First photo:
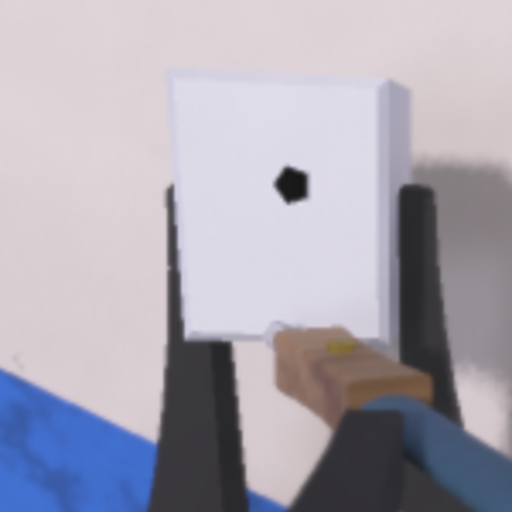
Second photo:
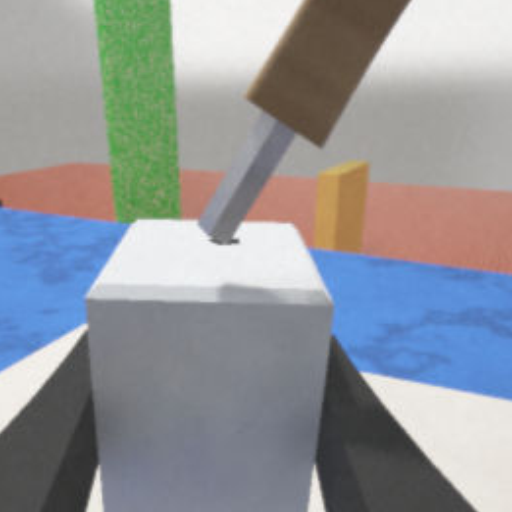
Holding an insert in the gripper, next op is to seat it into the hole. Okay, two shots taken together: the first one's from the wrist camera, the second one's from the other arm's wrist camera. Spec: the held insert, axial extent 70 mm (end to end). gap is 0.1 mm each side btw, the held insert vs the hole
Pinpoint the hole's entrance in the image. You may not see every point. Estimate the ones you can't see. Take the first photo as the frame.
[292, 185]
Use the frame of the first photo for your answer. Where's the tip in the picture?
[277, 335]
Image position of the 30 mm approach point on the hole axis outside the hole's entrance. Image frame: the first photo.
[233, 200]
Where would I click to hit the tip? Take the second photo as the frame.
[213, 234]
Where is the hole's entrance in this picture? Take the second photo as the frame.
[225, 240]
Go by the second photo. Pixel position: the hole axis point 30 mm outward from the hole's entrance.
[232, 4]
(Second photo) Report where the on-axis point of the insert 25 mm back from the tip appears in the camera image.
[347, 12]
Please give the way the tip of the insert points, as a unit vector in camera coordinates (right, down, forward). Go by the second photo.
[-0.51, 0.76, 0.40]
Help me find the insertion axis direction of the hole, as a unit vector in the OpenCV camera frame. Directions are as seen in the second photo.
[-0.03, 0.90, 0.44]
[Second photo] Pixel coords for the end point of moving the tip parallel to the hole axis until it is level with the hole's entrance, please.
[212, 283]
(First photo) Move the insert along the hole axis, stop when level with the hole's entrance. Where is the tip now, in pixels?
[286, 327]
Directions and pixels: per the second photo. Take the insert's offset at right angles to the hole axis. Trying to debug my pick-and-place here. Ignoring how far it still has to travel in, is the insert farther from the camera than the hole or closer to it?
Closer
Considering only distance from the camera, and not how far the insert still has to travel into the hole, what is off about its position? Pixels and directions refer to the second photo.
It is too close to the camera
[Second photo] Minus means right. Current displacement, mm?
1.5 mm
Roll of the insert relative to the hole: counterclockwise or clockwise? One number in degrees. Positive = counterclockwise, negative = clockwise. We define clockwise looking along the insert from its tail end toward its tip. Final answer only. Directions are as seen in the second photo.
0
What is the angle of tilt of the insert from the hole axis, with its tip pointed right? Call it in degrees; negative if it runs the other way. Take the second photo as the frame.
-29
